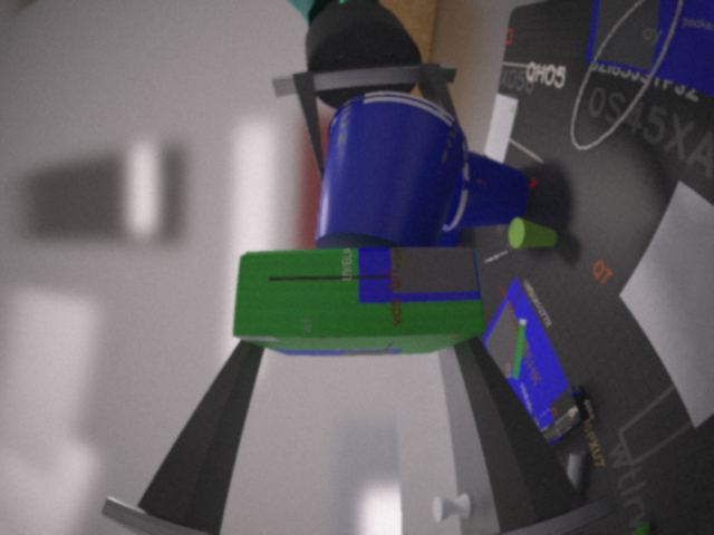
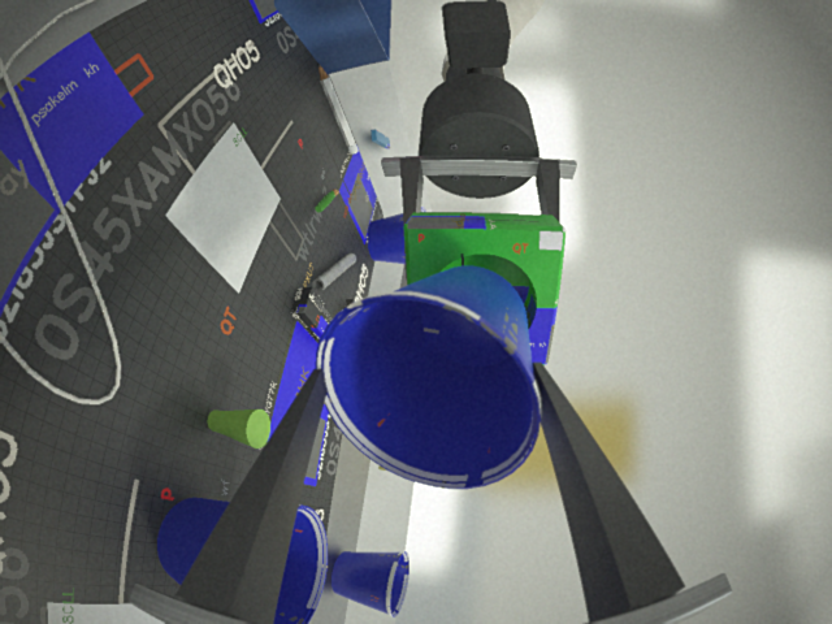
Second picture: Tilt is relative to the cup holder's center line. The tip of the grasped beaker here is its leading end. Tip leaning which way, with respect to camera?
Away from the camera.
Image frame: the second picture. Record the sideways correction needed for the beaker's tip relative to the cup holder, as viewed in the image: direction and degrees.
Left, 14.2°
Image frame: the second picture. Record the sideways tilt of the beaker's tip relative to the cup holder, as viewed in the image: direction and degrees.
Right, 14.2°
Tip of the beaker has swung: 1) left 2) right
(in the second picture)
2
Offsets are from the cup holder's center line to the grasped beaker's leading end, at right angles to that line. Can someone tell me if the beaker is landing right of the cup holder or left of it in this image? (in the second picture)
It's landing left of it.
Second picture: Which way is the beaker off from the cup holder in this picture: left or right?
left
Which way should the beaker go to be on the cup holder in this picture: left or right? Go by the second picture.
right
